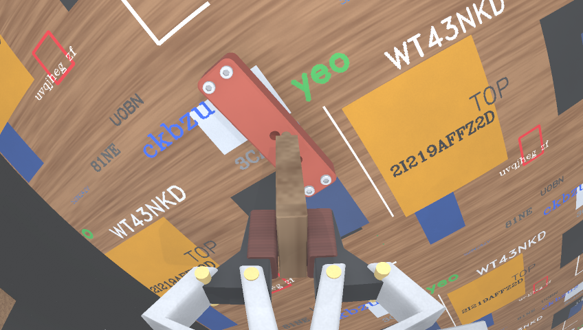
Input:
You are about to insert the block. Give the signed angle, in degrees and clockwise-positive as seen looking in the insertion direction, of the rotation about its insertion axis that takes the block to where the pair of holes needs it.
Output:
-38°
